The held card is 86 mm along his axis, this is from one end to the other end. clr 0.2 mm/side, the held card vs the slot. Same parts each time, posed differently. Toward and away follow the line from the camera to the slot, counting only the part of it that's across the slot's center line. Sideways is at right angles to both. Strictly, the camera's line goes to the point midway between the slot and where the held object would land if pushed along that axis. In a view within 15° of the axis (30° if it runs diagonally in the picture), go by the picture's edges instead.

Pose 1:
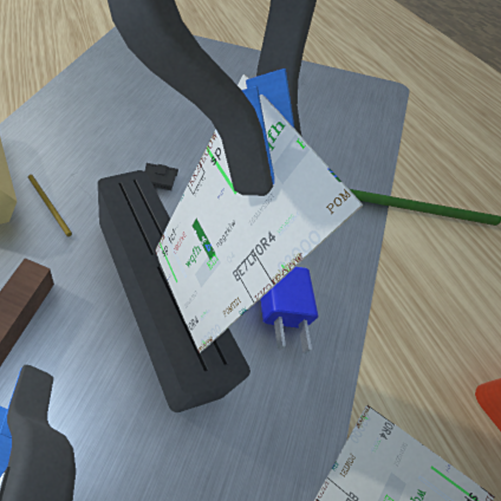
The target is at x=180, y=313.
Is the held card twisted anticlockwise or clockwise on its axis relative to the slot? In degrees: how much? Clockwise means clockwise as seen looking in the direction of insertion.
1° clockwise
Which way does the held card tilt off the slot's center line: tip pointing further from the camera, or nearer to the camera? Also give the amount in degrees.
7° nearer
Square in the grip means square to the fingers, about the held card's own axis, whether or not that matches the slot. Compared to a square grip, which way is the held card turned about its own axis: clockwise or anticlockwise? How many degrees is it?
26° clockwise
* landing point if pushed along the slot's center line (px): x=174, y=301

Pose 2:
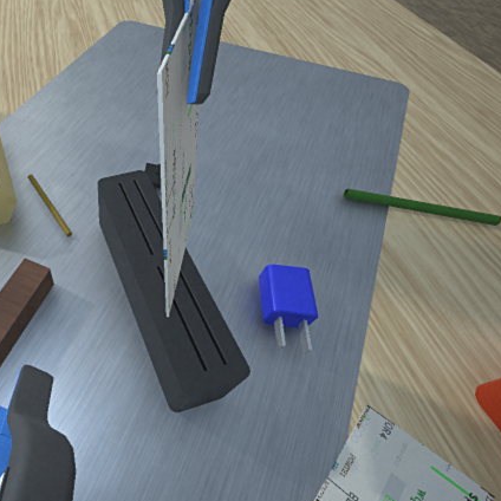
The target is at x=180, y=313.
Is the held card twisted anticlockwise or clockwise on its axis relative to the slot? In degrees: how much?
34° clockwise
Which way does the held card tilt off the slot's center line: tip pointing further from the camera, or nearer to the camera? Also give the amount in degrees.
2° nearer
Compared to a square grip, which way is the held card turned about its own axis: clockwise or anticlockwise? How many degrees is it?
13° clockwise
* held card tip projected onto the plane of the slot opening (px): x=171, y=291

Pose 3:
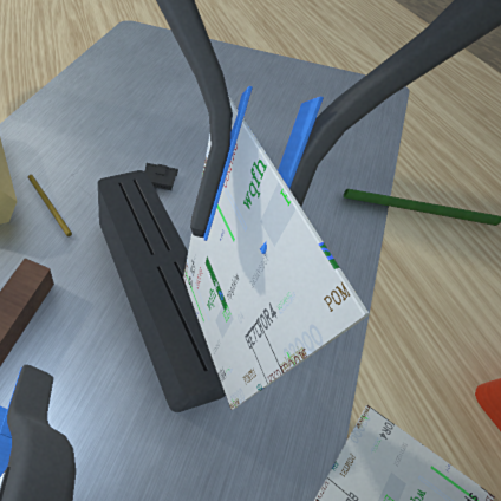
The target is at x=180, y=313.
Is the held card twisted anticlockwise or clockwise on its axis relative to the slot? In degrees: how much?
6° clockwise
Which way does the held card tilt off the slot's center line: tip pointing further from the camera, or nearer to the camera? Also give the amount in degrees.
5° further
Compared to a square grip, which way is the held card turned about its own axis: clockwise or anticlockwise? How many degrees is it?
29° anticlockwise
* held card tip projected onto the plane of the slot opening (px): x=196, y=351

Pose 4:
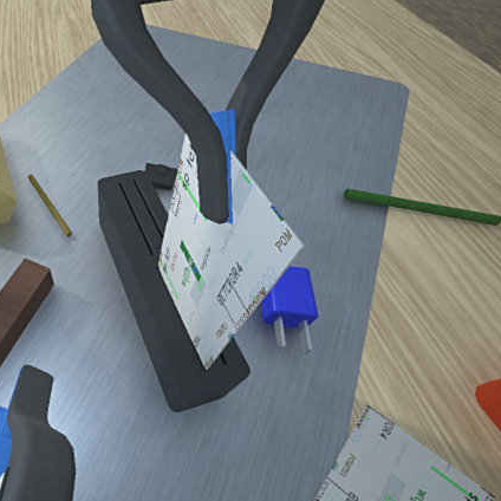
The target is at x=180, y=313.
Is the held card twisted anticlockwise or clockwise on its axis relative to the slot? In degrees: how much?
0°
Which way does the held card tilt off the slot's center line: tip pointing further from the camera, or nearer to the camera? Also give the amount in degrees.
0°
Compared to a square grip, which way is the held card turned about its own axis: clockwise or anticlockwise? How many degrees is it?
0°
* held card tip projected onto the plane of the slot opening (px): x=180, y=313
